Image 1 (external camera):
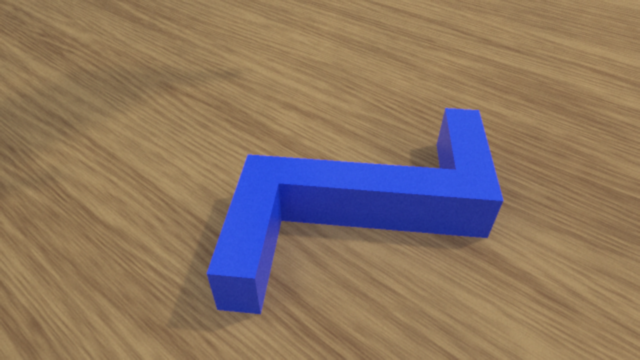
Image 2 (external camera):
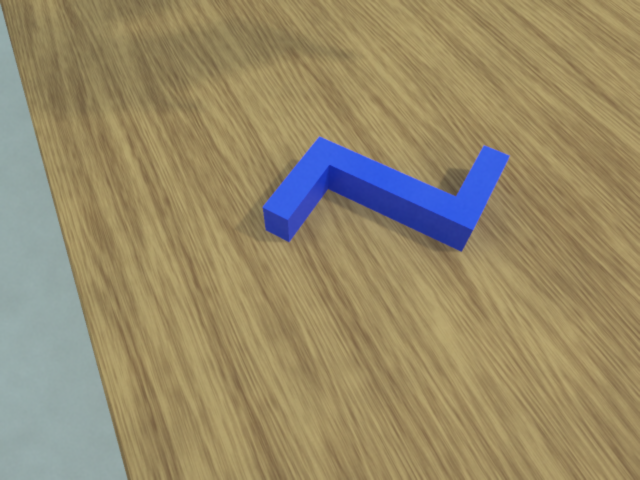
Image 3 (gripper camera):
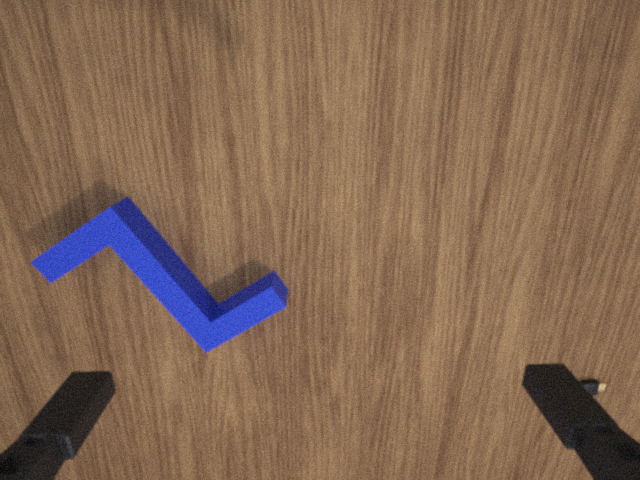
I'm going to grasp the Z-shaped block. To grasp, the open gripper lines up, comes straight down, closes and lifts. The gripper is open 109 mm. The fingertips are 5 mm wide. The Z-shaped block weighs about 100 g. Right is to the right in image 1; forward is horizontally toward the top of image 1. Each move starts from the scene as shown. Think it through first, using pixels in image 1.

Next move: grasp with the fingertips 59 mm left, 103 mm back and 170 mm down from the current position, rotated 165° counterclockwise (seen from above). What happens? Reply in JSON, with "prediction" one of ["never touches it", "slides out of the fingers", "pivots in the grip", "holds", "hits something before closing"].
Open fingertips: [190, 213] and [370, 128]
Their height above the table: 19 mm
Way in: clear.
The fingers overlap it by 8 mm from their tips.
They meet a corner or a slope.
That's too steep for friction to hold.
Answer: {"prediction": "slides out of the fingers"}

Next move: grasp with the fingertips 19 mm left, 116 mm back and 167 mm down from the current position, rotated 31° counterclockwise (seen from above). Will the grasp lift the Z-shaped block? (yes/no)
Open fingertips: [365, 276] and [374, 116]
Their height above the table: 22 mm
Way in: clear.
The fingers overlap it by 5 mm from their tips.
Width at the pads: 18 mm
Once gripped, the pads press on it head-on.
Weight: about 100 g
Center of mass: [366, 195], 2 mm horizontally from the middle of where it's gripped
The pads can hold that.
Answer: yes

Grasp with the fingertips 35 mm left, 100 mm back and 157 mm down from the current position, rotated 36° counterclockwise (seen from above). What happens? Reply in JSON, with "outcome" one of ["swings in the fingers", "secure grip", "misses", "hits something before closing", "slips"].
Open fingertips: [336, 228] and [338, 85]
Their height above the table: 31 mm
Way in: clear.
Between the pads: nothing. They close 5 mm short of it.
Answer: {"outcome": "misses"}

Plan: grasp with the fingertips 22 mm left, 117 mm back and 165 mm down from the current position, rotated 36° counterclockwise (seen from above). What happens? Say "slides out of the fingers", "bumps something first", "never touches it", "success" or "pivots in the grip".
Open fingertips: [370, 276] and [361, 114]
Their height above the table: 23 mm
Way in: clear.
The fingers overlap it by 3 mm from their tips.
Width at the pads: 18 mm
Once gripped, the pads press on it head-on.
Weight: about 100 g
Center of mass: [366, 195], 2 mm horizontally from the middle of where it's gripped
The pads can hold that.
Answer: success

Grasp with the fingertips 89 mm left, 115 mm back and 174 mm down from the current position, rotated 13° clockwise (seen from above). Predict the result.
Open fingertips: [120, 242] and [315, 145]
Their height above the table: 15 mm
Way in: clear.
The fingers overlap it by 12 mm from their tips.
They only catch its edge, so the first finger pushes it aside.
Answer: A finger catches its edge, and pushes it aside.
